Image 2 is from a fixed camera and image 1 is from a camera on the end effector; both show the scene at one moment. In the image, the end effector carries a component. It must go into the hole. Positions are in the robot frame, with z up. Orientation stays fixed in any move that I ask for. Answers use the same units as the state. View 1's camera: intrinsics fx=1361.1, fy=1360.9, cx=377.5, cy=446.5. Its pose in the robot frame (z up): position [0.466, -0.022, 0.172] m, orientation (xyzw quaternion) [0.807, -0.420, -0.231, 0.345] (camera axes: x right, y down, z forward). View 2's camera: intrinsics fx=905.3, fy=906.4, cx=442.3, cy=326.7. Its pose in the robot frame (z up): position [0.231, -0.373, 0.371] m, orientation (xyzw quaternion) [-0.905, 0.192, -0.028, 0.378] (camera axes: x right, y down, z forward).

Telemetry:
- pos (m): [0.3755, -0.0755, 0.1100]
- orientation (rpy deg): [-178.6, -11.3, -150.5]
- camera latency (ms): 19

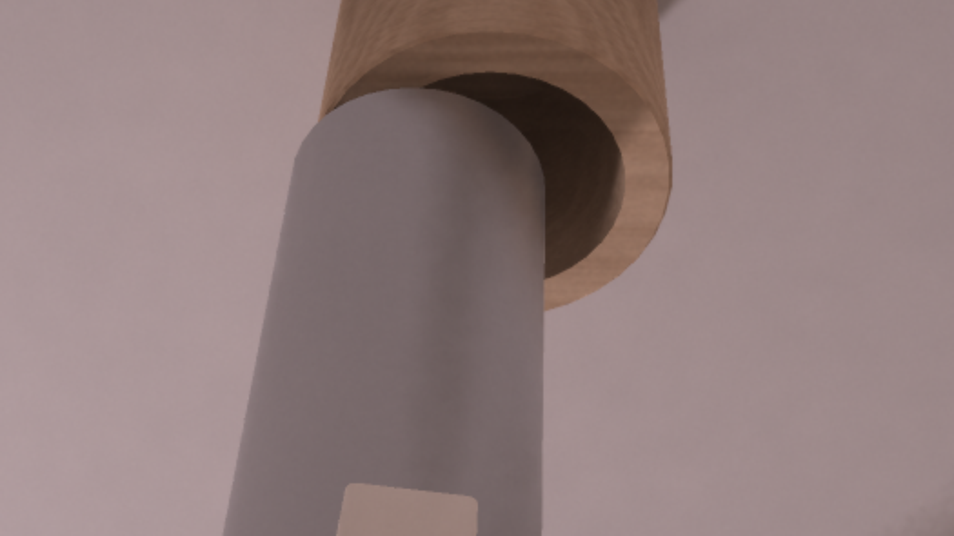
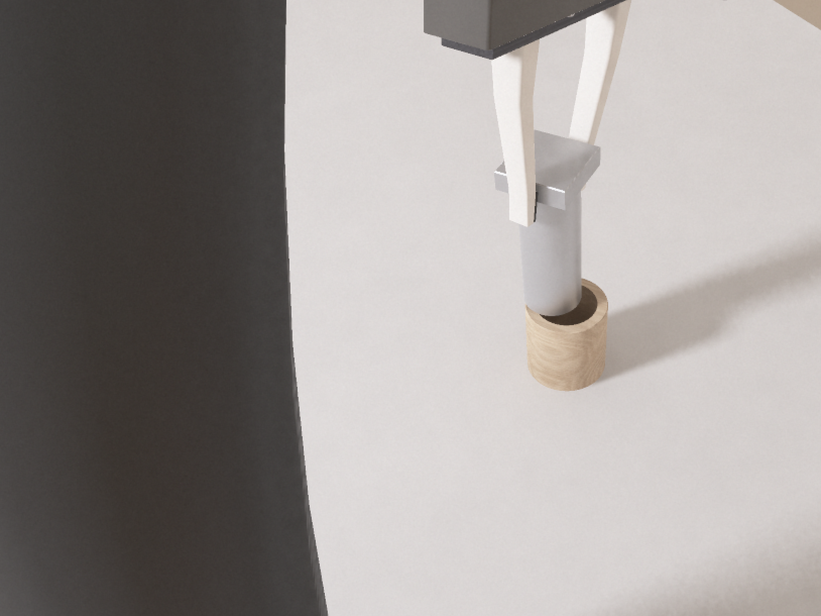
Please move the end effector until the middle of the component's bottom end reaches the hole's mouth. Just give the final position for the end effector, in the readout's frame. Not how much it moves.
[0.3799, -0.0825, 0.1081]
